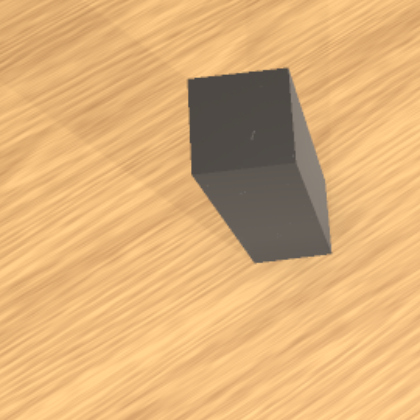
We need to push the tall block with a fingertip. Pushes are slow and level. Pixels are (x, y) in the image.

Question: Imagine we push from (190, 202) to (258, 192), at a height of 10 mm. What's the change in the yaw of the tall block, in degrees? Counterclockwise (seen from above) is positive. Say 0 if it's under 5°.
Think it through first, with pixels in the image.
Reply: In the image, it goes mostly right.
The center of mass is at (269, 178). Projected to the push's height, it's at (287, 215).
The push's line passes above the center of mass.
Pushing right, above the center of mass, turns it clockwise.
Answer: -21
